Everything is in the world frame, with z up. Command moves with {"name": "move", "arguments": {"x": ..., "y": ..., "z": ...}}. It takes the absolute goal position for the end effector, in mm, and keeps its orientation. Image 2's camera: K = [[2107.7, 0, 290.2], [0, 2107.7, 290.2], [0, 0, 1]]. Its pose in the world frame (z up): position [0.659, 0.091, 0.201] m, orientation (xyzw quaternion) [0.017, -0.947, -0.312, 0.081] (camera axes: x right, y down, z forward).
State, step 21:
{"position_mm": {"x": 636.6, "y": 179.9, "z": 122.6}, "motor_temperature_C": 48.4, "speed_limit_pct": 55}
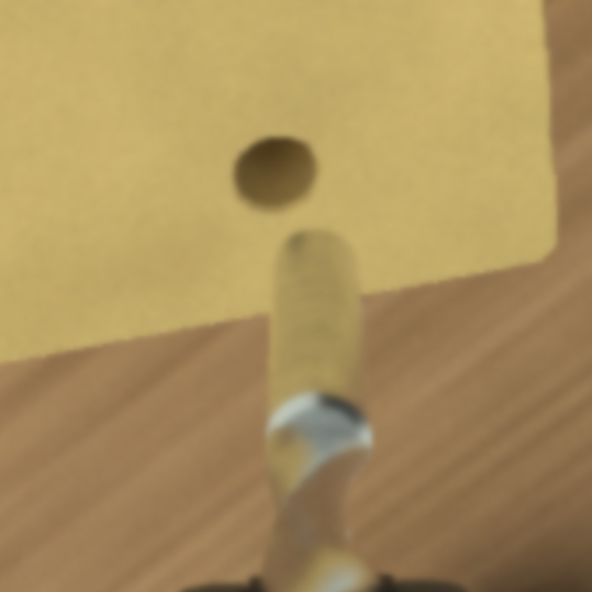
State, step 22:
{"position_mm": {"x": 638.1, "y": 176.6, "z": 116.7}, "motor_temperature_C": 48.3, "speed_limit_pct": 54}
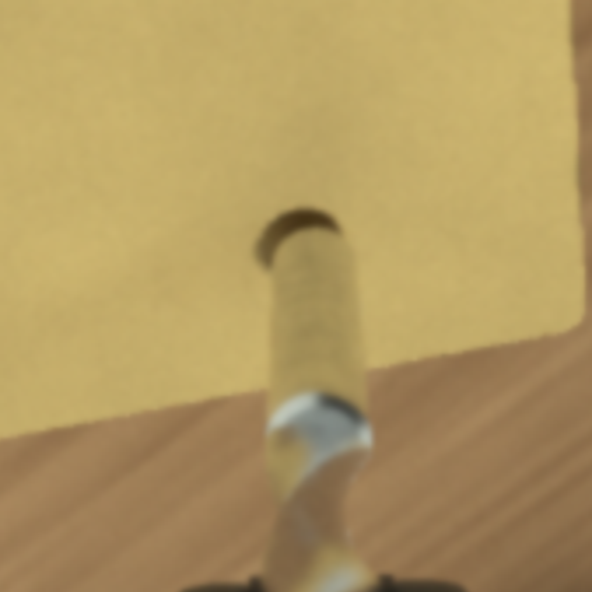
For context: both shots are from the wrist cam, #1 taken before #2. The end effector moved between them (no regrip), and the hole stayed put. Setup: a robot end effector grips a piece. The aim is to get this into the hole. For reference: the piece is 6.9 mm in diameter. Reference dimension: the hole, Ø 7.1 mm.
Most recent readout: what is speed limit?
54%

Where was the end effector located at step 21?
{"x": 636.6, "y": 179.9, "z": 122.6}

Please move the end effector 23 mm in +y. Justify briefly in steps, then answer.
Now at {"x": 638.1, "y": 176.6, "z": 116.7}
Move by {"x": 0.0, "y": 23.0, "z": 0.0}
x: 638.1 + 0.0 = 638.1
y: 176.6 + 23.0 = 199.6
z: 116.7 + 0.0 = 116.7
So: {"name": "move", "arguments": {"x": 638.1, "y": 199.6, "z": 116.7}}
